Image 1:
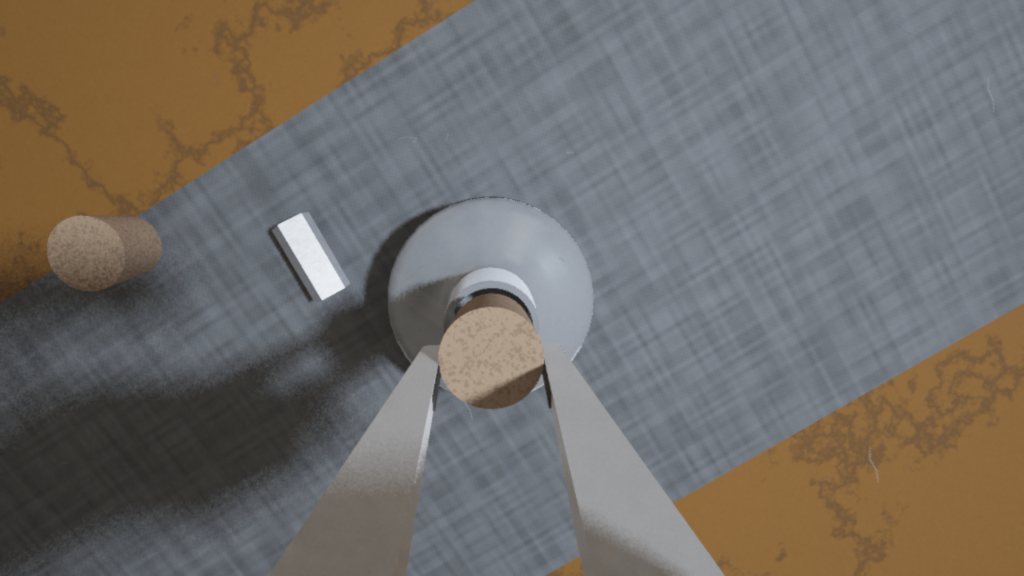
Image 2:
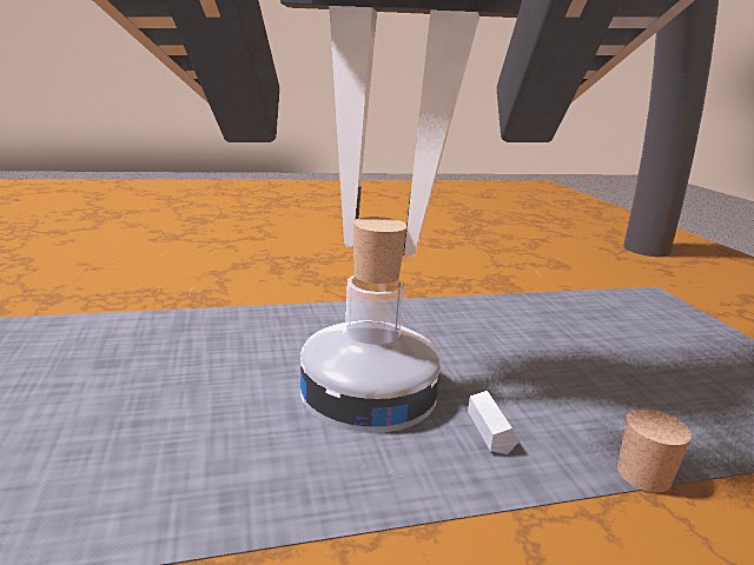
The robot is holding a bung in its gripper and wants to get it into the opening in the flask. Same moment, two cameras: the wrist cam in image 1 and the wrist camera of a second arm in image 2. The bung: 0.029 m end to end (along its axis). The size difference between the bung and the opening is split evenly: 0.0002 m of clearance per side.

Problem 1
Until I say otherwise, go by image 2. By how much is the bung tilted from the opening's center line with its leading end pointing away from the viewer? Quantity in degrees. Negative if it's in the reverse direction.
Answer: 0
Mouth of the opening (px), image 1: (491, 329)
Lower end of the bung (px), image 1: (491, 332)
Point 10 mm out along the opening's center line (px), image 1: (491, 337)
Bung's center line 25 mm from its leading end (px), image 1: (491, 354)
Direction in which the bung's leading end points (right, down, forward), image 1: [-0.03, -0.17, 0.98]
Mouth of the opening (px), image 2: (376, 282)
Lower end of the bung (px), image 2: (376, 275)
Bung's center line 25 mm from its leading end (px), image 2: (379, 231)
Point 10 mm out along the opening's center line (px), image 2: (377, 265)
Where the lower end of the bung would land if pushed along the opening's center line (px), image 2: (376, 282)
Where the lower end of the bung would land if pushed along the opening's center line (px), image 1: (491, 329)
